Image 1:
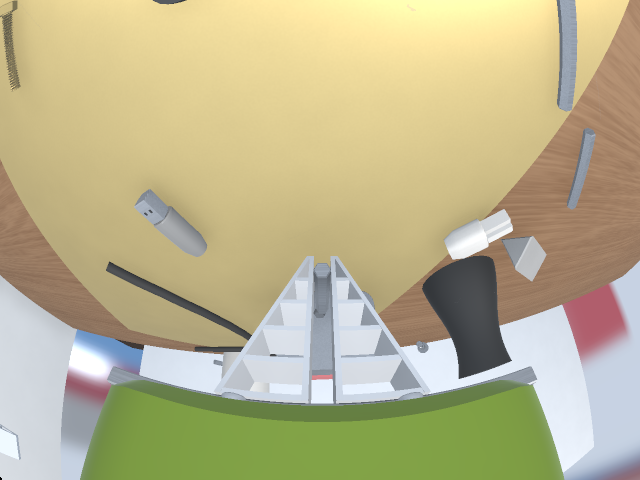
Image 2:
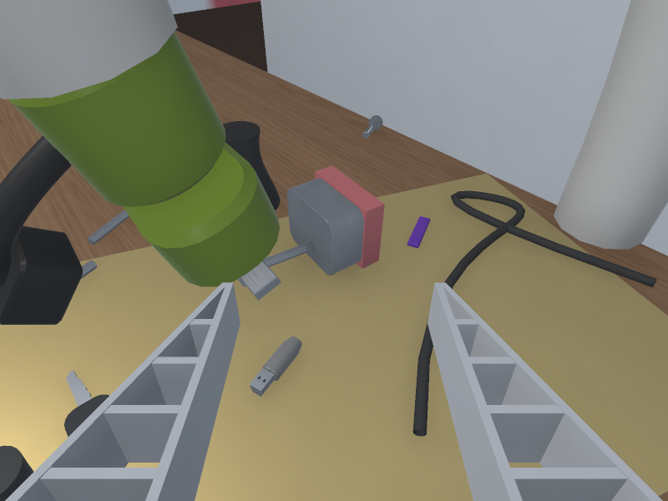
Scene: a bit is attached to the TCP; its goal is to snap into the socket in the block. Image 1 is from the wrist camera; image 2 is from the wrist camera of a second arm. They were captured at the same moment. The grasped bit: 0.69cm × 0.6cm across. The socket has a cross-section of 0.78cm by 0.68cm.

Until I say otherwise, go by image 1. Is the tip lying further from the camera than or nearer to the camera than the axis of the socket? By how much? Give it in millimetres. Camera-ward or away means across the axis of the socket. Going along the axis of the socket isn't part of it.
0 mm
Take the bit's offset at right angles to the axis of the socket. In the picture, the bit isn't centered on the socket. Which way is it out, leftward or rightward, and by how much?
Rightward, 1 mm
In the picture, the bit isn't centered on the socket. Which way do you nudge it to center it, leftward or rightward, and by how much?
Leftward, 1 mm
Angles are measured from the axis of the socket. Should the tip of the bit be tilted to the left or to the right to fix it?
The tip should be tilted to the left.
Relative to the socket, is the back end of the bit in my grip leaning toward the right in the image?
No
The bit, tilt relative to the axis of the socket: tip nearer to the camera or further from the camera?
Further
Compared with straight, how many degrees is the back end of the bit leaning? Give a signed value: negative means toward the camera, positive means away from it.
-7.5°
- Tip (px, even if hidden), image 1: (322, 308)
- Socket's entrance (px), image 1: (319, 312)
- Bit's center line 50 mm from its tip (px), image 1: (322, 275)
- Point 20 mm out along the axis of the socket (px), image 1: (321, 299)
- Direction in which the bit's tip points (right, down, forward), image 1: [0.00, 0.53, 0.85]
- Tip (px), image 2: (304, 248)
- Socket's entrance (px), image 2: (312, 246)
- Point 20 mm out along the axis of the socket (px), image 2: (288, 256)
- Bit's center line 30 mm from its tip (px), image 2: (268, 261)
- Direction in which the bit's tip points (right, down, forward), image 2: [0.78, -0.31, 0.55]
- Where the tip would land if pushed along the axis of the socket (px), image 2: (311, 245)
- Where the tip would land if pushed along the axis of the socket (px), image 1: (321, 312)
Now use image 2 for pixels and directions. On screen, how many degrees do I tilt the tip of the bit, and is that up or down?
2.3°, up
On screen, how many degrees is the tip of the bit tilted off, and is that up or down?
2.3°, down
